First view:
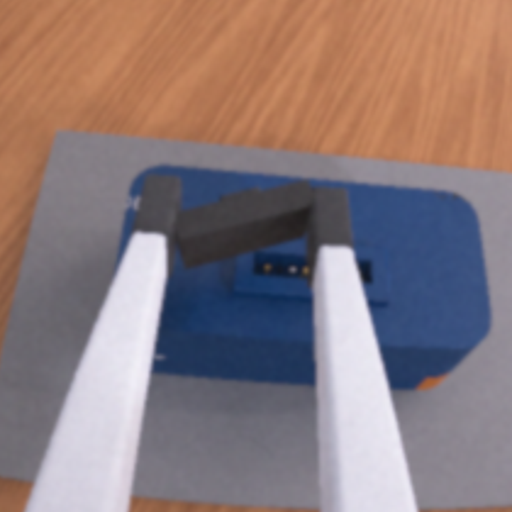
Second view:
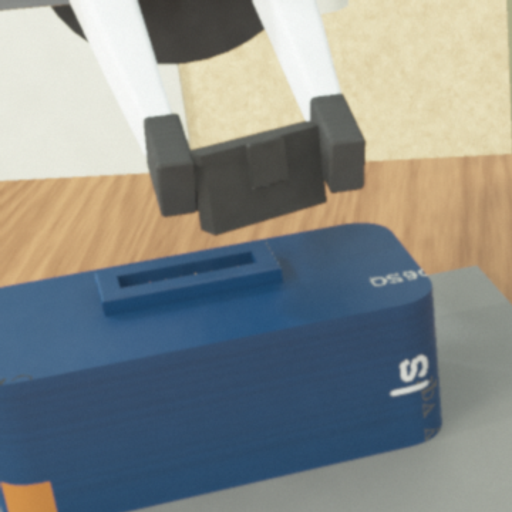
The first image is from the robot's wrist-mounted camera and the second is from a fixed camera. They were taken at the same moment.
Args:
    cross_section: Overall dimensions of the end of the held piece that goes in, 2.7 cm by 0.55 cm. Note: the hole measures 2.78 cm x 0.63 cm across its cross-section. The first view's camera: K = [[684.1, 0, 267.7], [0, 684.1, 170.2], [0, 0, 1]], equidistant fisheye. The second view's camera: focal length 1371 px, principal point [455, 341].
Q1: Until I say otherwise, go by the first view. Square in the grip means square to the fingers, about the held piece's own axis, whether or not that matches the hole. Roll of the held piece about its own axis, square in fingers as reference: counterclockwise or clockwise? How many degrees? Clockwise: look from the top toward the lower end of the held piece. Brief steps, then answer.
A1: Across its lower end, its midline runs from [181, 259] to [299, 227]
Square in the fingers, that would run from [179, 238] to [302, 248]
So it's rolled about 21° counterclockwise
Final answer: Counterclockwise, 21°

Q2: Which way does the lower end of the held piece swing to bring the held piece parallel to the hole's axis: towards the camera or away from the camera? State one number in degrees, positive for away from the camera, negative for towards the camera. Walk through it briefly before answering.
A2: If it were straight, the held piece would be seen about 30° from end-on
It's seen about 25° from end-on
Its top leans 30 - 25 = 5° towards the camera, so its lower end points away from the camera
Final answer: -5

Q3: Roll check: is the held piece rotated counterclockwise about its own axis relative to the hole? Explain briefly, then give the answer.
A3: Across its lower end, its midline runs from [181, 259] to [299, 227]
Matched to the hole, that would run from [179, 237] to [302, 248]
So it's rolled about 21° counterclockwise
Final answer: Yes
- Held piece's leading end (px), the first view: [241, 243]
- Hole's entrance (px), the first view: [313, 267]
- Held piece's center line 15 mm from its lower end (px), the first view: [245, 212]
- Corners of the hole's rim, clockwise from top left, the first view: [253, 250], [371, 260], [372, 283], [252, 274]
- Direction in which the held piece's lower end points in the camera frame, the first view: [-0.09, 0.51, 0.86]
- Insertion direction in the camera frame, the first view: [-0.10, 0.58, 0.81]
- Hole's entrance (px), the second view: [187, 269]
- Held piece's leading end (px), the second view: [265, 216]
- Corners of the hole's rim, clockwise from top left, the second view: [116, 276], [251, 251], [257, 262], [120, 288]
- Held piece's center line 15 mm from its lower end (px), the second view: [256, 145]
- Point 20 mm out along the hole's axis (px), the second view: [172, 176]
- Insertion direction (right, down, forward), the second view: [0.06, 0.88, 0.47]
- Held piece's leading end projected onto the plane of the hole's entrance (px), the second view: [270, 254]
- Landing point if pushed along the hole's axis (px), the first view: [238, 261]

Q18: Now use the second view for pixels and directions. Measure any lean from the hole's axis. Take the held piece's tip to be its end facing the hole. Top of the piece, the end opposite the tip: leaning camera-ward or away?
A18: Away
